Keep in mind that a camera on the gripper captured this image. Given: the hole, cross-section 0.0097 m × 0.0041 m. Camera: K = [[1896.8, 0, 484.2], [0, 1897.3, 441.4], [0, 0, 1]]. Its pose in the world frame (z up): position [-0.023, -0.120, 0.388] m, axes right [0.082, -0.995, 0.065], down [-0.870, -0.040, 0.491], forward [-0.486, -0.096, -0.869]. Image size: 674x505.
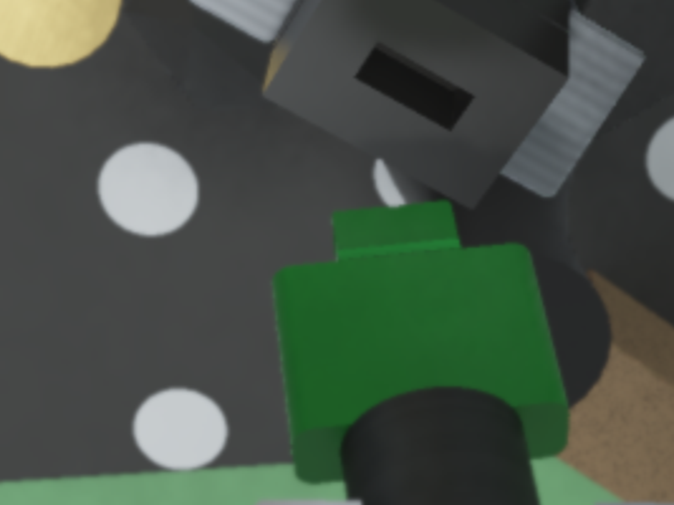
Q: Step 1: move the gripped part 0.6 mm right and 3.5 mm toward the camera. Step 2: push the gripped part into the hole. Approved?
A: Not yet. Swing the gripped part's tail end 12 degrees left and 9 degrees toward the camera, pivoting on its leading end. Twist it 32 degrees clockwise, as seen from its tail end. Then make that move, and guide it straight in.
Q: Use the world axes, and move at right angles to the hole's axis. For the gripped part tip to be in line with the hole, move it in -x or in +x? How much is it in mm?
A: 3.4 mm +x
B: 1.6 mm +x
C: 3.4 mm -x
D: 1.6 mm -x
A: A
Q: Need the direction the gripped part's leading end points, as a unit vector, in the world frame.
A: [0.34, 0.13, -0.93]
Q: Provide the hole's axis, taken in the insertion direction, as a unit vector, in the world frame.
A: [0.18, -0.08, -0.98]
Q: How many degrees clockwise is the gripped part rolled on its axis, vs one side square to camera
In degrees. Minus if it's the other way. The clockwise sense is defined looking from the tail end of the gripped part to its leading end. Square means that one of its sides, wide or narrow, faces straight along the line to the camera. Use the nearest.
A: 6
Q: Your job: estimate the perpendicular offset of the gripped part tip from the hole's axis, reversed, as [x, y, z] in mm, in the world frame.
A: [3.4, -0.7, 0.7]
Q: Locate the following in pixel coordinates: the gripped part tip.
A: [391, 223]
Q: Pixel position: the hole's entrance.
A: [414, 87]
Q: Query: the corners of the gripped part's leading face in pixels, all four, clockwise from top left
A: [334, 211], [446, 200], [446, 234], [336, 245]
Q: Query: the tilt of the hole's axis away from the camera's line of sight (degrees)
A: 29 degrees
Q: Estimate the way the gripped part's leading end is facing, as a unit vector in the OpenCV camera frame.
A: [-0.16, -0.76, 0.64]
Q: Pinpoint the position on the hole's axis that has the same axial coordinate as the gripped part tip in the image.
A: [402, 187]
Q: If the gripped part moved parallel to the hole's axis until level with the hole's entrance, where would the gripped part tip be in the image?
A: [403, 121]
